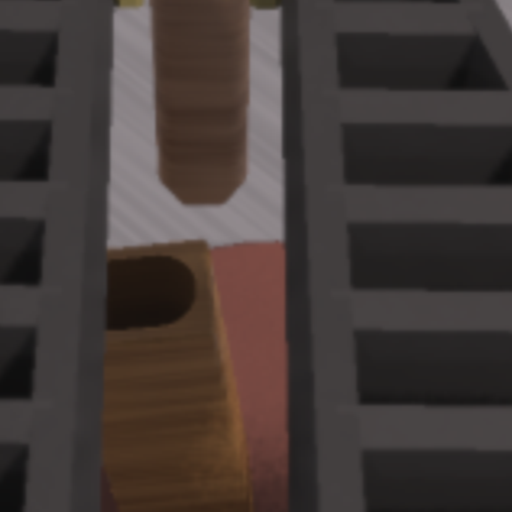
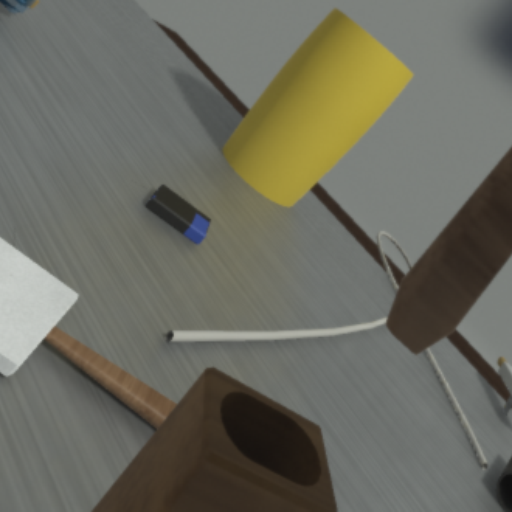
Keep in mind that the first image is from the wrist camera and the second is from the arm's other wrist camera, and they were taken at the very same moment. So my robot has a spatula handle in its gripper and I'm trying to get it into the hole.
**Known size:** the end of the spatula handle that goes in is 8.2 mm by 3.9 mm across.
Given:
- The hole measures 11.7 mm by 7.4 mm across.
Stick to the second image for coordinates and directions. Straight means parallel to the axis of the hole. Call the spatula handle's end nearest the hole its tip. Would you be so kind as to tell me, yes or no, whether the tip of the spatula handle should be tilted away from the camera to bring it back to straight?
Yes

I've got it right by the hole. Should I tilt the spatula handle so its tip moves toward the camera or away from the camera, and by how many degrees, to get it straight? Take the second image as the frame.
Tip away from the camera, 4°

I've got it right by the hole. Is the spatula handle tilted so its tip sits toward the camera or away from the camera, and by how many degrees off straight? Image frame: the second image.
Tip toward the camera, 4°

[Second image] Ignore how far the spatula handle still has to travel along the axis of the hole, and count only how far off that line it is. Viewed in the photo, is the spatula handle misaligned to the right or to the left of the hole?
Right

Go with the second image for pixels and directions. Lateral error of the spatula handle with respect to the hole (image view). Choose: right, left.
Right

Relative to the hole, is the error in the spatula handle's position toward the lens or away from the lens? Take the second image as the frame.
Away from the lens

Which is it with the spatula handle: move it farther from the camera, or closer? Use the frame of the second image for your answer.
Move it closer to the camera, 7.2 mm.

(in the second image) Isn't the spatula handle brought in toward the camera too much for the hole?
No

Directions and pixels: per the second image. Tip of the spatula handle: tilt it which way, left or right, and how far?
3° to the right

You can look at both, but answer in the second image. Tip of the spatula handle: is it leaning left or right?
Left.

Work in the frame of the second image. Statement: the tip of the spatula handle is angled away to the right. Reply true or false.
false
